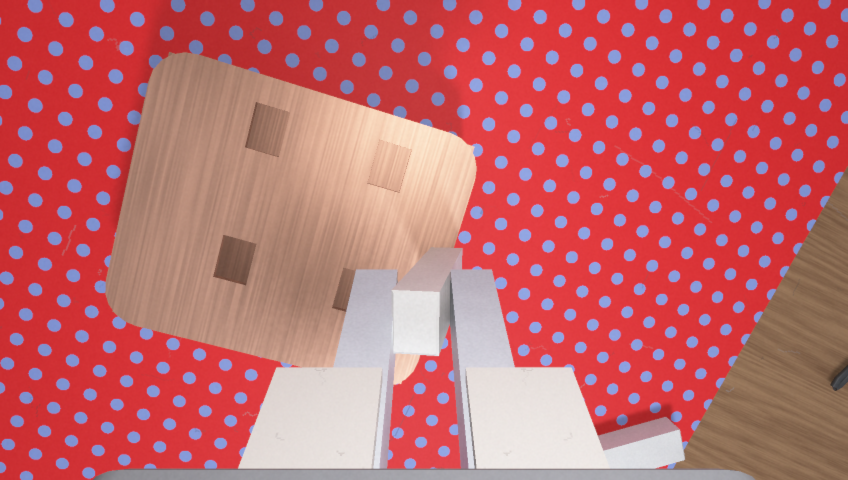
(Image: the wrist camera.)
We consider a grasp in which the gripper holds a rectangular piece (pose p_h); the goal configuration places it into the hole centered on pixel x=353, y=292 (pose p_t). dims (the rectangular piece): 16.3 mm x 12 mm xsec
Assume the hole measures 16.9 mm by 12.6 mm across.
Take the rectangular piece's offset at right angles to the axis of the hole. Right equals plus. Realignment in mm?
-36 mm
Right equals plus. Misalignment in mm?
36 mm
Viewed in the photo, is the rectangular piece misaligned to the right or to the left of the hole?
Right
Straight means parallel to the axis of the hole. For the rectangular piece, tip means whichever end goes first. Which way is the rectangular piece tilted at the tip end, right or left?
Right
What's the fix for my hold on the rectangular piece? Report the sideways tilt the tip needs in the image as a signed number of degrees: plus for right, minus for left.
-12.6°
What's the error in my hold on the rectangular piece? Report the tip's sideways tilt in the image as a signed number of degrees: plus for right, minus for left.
12.6°
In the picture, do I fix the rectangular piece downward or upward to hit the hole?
Fix it downward in the picture.
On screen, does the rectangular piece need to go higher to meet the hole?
No
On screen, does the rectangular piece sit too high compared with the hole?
Yes
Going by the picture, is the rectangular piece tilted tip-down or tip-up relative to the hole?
tip-down
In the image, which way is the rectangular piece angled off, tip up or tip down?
Tip down
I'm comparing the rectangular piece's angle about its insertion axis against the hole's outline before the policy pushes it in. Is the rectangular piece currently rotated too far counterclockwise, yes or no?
Yes.
